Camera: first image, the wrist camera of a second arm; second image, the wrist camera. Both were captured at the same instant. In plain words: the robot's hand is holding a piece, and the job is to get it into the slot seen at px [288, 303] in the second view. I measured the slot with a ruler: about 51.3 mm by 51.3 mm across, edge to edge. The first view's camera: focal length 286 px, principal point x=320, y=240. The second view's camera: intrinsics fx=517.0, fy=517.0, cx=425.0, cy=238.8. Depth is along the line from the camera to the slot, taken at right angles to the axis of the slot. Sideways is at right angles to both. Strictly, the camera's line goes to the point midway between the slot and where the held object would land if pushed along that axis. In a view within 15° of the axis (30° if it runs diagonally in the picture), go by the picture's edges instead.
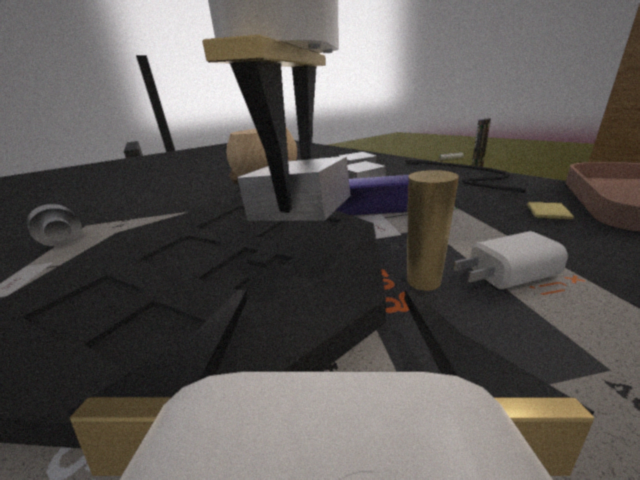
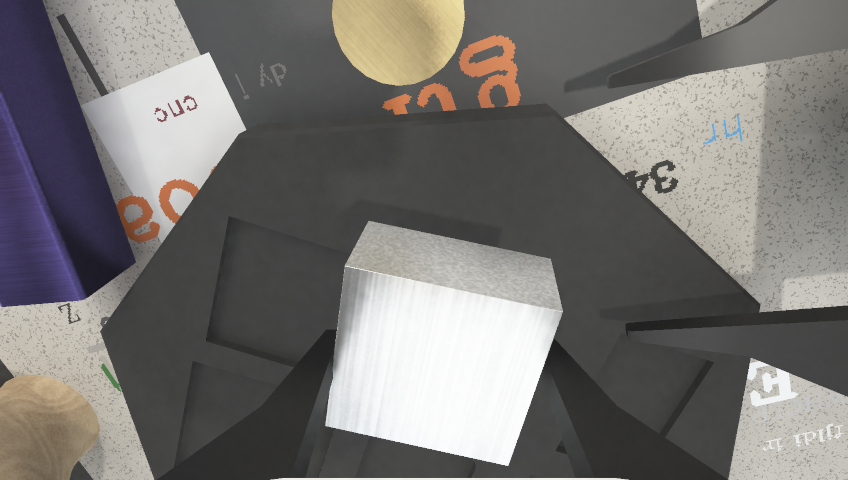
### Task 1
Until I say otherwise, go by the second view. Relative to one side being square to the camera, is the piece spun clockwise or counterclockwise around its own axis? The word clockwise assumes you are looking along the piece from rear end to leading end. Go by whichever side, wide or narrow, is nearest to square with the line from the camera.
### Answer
Clockwise

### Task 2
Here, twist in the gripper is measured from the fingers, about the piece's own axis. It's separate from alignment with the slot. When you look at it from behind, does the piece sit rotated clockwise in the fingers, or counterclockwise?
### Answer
clockwise

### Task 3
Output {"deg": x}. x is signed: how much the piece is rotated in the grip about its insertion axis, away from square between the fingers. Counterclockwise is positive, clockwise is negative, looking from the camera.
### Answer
{"deg": -10}

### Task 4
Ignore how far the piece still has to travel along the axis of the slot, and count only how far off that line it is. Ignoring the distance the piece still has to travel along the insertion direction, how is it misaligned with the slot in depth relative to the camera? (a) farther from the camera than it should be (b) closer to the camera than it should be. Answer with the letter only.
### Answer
b

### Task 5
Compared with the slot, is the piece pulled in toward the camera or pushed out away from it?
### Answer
Pulled in

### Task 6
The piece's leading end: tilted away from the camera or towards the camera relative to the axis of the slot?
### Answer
Towards

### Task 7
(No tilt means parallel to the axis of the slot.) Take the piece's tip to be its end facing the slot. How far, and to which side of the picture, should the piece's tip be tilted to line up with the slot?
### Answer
2° to the left

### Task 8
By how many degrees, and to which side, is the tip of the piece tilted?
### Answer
2° to the right

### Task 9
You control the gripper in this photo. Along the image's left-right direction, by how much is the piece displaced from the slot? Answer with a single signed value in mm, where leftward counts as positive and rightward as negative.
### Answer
-44.4 mm

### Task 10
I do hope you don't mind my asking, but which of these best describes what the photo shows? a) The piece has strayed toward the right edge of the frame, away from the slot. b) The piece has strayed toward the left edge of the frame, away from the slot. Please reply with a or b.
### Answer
a

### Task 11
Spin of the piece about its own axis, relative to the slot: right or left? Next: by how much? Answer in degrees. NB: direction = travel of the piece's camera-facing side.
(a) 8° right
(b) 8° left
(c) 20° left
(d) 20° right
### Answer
b

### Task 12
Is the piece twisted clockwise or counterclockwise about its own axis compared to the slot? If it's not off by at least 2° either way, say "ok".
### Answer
Counterclockwise
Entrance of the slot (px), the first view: x=300, y=227
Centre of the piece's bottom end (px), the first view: x=302, y=207
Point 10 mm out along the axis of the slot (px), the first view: x=299, y=216
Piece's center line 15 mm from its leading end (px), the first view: x=298, y=181
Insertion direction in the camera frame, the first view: [0.09, 0.89, 0.44]
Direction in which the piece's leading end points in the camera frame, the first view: [0.13, 0.92, 0.38]
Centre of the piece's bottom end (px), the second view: x=441, y=315
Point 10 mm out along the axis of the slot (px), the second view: x=279, y=318
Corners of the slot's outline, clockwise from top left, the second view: x=228, y=215, x=378, y=263, x=340, y=381, x=205, y=341
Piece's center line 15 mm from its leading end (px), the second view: x=436, y=350
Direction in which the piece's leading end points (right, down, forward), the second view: [0.11, -0.43, 0.90]
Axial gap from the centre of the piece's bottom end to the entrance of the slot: 37.5 mm
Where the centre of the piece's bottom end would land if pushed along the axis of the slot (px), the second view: x=444, y=257
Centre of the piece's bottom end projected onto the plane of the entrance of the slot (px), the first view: x=308, y=262

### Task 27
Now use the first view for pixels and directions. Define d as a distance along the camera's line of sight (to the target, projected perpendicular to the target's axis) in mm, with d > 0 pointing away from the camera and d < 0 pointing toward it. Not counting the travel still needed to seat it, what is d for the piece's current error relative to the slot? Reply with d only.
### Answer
-57.7

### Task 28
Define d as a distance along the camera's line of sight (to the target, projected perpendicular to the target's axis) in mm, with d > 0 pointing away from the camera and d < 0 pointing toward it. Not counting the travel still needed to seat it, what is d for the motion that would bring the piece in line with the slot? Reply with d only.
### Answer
57.7

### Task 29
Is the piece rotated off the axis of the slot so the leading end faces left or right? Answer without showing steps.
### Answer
Right
